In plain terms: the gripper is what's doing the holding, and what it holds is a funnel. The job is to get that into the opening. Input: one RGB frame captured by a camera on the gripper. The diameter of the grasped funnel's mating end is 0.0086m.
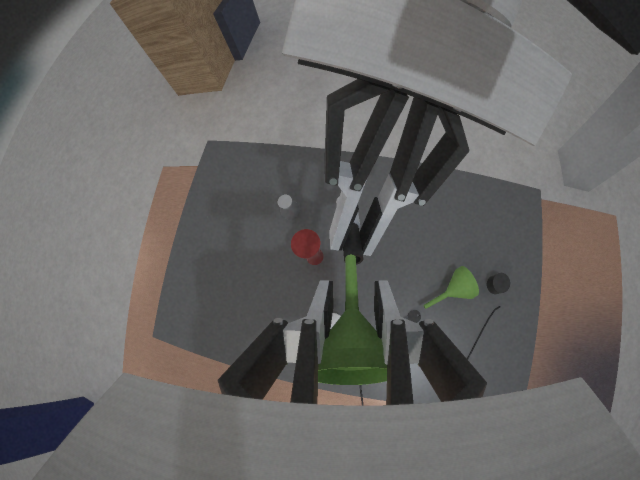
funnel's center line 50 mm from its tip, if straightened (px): [358, 325]
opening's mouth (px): [353, 259]
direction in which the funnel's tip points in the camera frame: [0.01, -0.80, 0.60]

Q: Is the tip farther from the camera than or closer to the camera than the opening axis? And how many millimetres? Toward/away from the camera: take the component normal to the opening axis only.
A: closer, 4.2 mm
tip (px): [350, 257]
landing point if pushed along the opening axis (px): [350, 257]

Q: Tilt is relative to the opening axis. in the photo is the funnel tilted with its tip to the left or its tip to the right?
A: right

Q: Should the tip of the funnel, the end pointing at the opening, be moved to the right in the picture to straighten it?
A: No
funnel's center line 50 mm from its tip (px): [352, 325]
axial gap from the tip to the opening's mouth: 0.4 mm
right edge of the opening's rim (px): [360, 259]

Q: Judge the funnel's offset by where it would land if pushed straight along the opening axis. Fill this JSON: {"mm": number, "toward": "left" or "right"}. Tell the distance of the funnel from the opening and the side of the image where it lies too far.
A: {"mm": 2.0, "toward": "left"}
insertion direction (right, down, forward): [-0.06, -0.80, 0.60]
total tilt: 4 degrees
